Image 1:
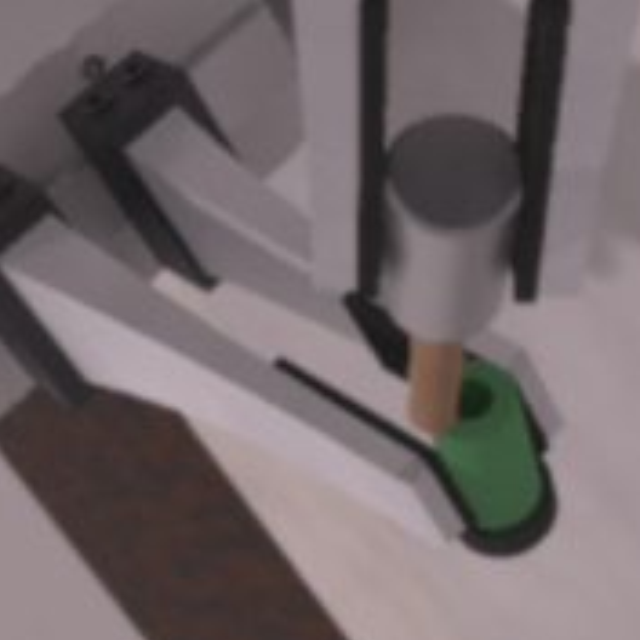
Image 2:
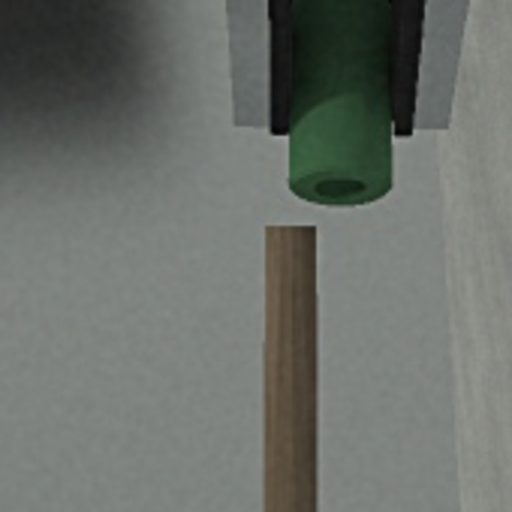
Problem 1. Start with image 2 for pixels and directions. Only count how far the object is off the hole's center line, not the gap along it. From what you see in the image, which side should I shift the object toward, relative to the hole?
The right

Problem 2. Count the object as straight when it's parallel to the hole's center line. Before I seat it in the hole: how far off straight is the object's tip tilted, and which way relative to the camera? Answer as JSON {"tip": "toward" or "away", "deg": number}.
{"tip": "toward", "deg": 16}

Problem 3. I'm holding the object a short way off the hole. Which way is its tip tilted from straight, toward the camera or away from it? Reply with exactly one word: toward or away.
toward

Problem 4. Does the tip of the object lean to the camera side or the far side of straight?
It leans to the camera side, by 16°.
